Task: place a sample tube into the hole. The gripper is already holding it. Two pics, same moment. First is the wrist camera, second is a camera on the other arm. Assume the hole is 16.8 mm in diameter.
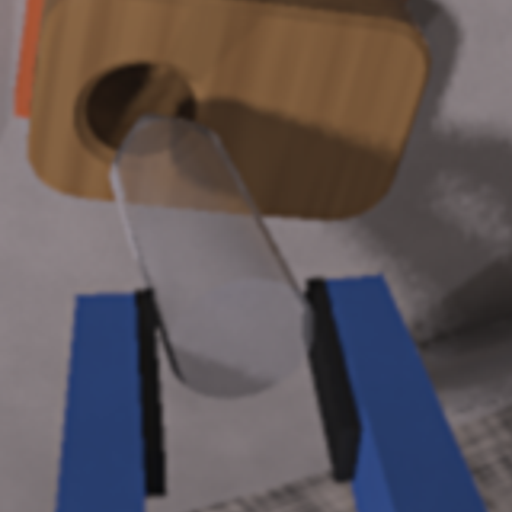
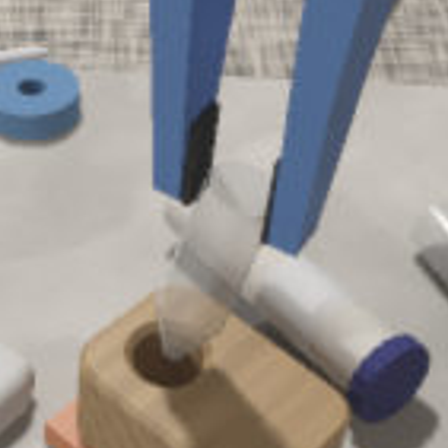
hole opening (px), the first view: x=141, y=117
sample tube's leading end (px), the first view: x=150, y=125
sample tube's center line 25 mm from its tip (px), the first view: x=186, y=211
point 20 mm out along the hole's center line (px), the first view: x=147, y=201
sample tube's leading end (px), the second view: x=172, y=353
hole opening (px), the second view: x=168, y=353
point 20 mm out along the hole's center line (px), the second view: x=176, y=296
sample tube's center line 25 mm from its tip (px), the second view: x=204, y=279
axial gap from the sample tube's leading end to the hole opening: 1.6 mm
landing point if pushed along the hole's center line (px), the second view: x=171, y=357
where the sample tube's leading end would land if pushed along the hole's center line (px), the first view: x=149, y=119
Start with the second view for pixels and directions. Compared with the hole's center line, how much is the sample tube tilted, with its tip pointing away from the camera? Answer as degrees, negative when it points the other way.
-3.4
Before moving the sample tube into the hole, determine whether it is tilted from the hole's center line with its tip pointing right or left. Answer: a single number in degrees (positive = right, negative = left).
-10.9
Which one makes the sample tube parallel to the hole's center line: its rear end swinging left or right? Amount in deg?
10.9° left
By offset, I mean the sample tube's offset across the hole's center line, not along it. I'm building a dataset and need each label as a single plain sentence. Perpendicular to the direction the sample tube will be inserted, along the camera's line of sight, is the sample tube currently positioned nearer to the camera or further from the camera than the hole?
It is positioned nearer to the camera.
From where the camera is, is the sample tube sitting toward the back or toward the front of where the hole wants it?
front
